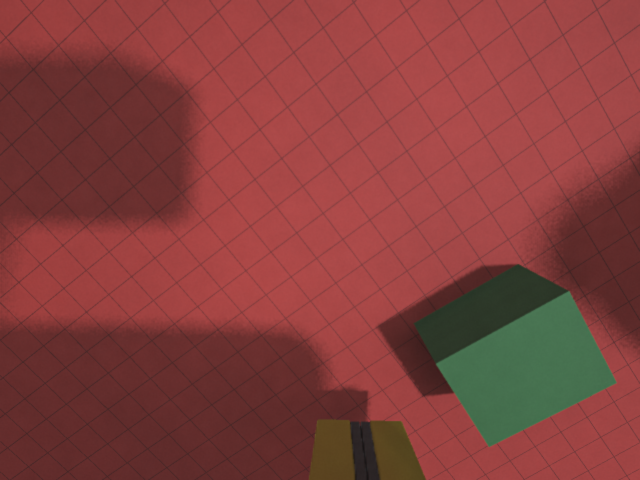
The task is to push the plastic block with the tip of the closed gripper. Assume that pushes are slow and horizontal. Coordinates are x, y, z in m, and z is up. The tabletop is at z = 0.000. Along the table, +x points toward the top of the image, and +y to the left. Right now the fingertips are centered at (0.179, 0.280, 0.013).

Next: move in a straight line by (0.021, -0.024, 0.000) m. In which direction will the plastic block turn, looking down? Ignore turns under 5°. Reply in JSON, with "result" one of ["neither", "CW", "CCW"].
{"result": "CW"}

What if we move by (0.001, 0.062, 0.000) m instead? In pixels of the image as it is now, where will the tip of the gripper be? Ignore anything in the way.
(107, 434)

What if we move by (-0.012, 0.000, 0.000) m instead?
(357, 476)

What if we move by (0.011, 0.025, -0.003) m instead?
(256, 391)

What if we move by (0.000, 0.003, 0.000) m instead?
(348, 438)
